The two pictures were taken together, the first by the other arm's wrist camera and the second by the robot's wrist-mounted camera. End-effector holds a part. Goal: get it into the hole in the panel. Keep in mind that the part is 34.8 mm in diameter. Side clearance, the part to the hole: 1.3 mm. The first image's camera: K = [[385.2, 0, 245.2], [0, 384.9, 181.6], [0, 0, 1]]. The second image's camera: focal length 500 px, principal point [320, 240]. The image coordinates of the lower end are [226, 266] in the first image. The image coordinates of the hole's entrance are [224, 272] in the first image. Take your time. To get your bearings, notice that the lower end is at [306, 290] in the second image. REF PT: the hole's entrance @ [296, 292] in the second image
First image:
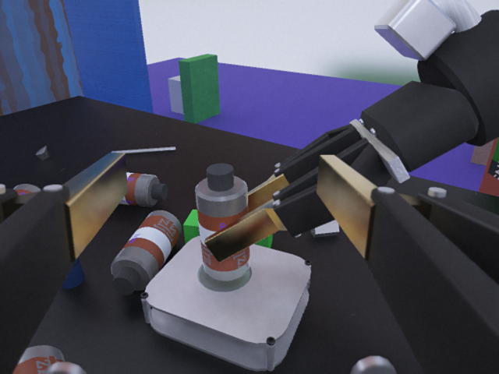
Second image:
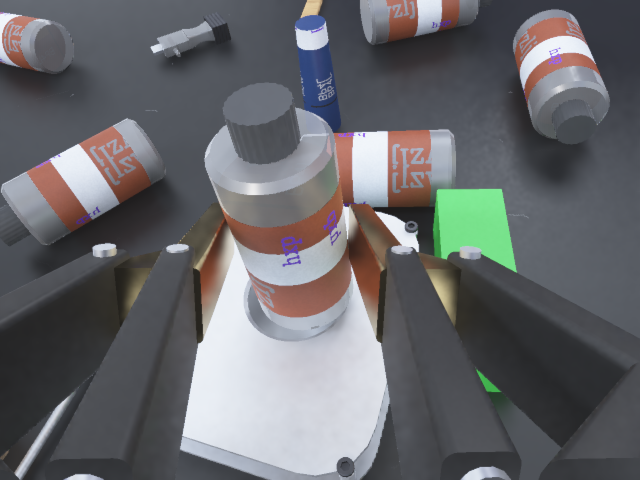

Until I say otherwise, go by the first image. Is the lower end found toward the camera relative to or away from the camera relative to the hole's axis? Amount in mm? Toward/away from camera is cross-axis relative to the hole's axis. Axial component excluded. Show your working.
The first image: lower end at [226, 266], hole at [224, 272]
The second image: lower end at [306, 290], hole at [296, 292]
Let g be the gap along the axis, d the offset away from the first image's camera, and s the offset to the right in the first image
s ≈ 1.9 mm
In the first image it looks 4.4 mm out along the axis: 0.75 g + 0.66 d = 4.4
In the second image it looks 3.7 mm across the axis (right is positive): 1.0 d - 0.06 s = 3.7
Solving: g = 2.5 mm, d = 3.8 mm
Answer: 3.8 mm away

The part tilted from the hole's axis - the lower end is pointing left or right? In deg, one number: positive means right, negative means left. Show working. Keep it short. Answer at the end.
Lower end at [226, 266]
50 mm back along its center line: [222, 210]
If it were straight, that would be at [224, 209]
The difference has a component of 1.3 px left
At about 1.46 px/mm, that's 1.3 / 1.46 = 0.9 mm
Its top leans asin(0.9 / 50) = 1° that way, so its lower end points right
Answer: +1

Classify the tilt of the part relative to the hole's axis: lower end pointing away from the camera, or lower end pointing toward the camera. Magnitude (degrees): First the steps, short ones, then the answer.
If it were straight, the part would be seen about 50° from end-on
It's seen about 49° from end-on
Its top leans 50 - 49 = 1° toward the camera, so its lower end points away from the camera
Answer: 1 degree away

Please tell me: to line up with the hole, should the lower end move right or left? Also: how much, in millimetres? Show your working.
Lower end at [226, 266], hole at [224, 272]
Gap along the axis ≈ 2.5 mm
Pushed straight in, it lands at [227, 269]
Its miss has a component of 2.6 px right
Scale that way ≈ 1.34 px/mm
Offset = 2.6 / 1.34 = 1.9 mm
Answer: 1.9 mm left
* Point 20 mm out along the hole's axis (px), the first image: [223, 251]
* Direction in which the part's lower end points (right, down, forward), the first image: [0.03, 0.88, 0.48]
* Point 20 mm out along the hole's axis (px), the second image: [287, 261]
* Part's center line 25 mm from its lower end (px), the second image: [295, 248]
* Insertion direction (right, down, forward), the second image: [0.11, 0.62, 0.77]
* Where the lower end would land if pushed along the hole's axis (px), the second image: [307, 294]

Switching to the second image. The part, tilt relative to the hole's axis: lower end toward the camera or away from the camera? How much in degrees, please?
1 degree toward

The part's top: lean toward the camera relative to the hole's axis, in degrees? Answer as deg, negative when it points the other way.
-1
